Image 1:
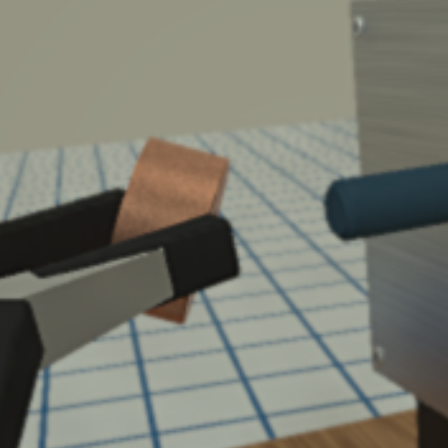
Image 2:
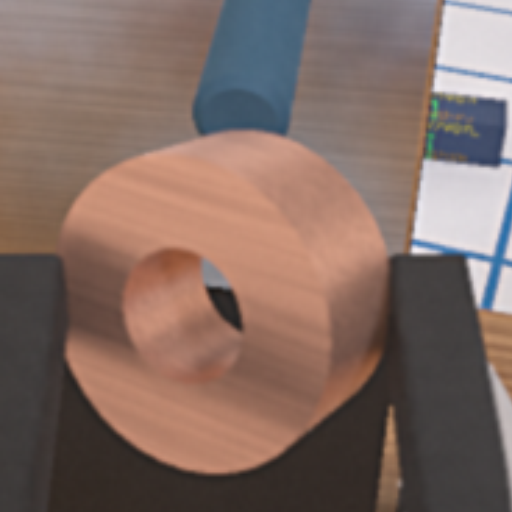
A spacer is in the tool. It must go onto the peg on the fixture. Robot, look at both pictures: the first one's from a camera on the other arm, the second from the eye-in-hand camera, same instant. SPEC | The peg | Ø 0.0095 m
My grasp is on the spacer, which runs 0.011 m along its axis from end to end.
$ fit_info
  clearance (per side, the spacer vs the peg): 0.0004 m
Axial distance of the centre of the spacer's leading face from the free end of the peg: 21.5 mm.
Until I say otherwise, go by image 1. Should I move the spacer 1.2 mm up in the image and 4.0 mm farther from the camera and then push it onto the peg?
No. Swing the spacer's back end 25° down in the image and 20° closer to the camera, pivoting on its leading end. Then make that move, and guide it straight on.
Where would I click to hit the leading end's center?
(207, 242)
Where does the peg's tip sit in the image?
(334, 211)
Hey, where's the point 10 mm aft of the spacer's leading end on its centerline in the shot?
(136, 222)
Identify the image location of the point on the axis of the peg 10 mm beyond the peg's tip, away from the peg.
(273, 222)
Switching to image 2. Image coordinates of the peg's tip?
(239, 122)
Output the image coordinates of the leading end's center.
(256, 277)
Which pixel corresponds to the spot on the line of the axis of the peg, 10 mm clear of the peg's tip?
(224, 184)
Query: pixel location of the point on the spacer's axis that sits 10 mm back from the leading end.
(189, 312)
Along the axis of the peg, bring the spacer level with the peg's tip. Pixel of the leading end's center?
(282, 128)
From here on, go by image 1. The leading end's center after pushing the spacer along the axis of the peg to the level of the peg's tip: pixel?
(347, 218)
